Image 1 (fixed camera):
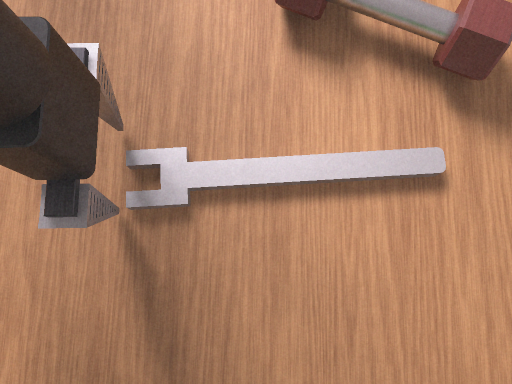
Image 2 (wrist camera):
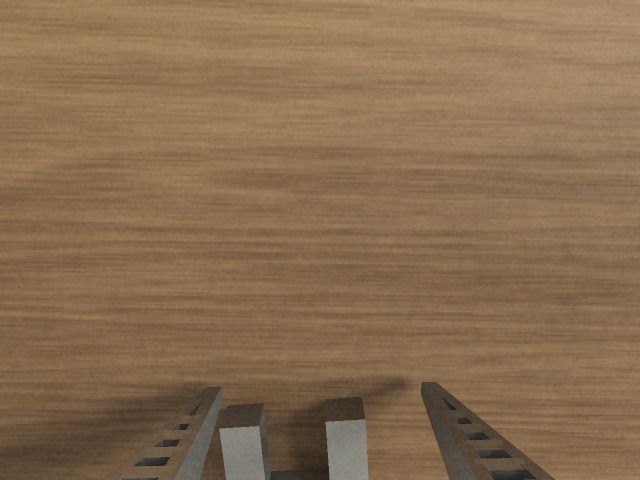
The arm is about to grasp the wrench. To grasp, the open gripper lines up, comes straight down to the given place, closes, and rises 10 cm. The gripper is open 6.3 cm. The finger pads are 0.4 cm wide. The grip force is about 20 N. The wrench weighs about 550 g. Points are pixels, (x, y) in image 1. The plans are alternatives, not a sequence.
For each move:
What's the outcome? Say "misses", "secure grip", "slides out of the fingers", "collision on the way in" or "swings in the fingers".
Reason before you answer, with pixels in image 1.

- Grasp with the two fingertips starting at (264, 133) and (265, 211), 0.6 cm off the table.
Way in: clear.
The fingers overlap it by 0.6 cm from their tips.
Width at the pads: 2.0 cm
Once gripped, the pads press on it head-on.
Weight: about 550 g
Center of mass: (270, 171), 0.5 cm horizontally from the middle of where it's gripped
The pads can hold that.
Answer: secure grip

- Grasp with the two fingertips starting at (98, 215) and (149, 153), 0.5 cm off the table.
Way in: a finger hits the wrench at (152, 149).
Answer: collision on the way in

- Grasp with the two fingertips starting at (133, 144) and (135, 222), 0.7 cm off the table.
Way in: clear.
The fingers overlap it by 0.5 cm from their tips.
Width at the pads: 4.4 cm
Once gripped, the pads press on it head-on.
Weight: about 550 g
Center of mass: (270, 171), 10.8 cm horizontally from the middle of where it's gripped
That's more twist than the pads can resist.
Answer: swings in the fingers

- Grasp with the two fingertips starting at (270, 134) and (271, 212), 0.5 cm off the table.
Way in: clear.
The fingers overlap it by 0.7 cm from their tips.
Width at the pads: 2.0 cm
Once gripped, the pads press on it head-on.
Weight: about 550 g
Center of mass: (270, 171), 0.1 cm horizontally from the middle of where it's gripped
The pads can hold that.
Answer: secure grip

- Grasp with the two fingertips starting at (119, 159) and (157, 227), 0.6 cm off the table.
Way in: clear.
The fingers overlap it by 0.6 cm from their tips.
Width at the pads: 1.7 cm
Once gripped, the pads press on it about 30° from head-on.
Weight: about 550 g
Center of mass: (270, 171), 10.3 cm horizontally from the middle of where it's gripped
That's more twist than the pads can resist.
Answer: swings in the fingers

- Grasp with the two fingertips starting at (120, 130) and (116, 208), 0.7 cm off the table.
Way in: clear.
Between the pads: nothing. They close 0.5 cm to the side of it.
Answer: misses

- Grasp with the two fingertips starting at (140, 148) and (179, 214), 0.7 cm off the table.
Way in: clear.
The fingers overlap it by 0.5 cm from their tips.
Width at the pads: 5.3 cm
Once gripped, the pads press on it about 25° from head-on.
Weight: about 550 g
Center of mass: (270, 171), 8.7 cm horizontally from the middle of where it's gripped
That's more twist than the pads can resist.
Answer: swings in the fingers

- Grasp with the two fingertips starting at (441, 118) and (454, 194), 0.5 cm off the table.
Way in: clear.
Between the pads: nothing. They close 0.3 cm to the side of it.
Answer: misses
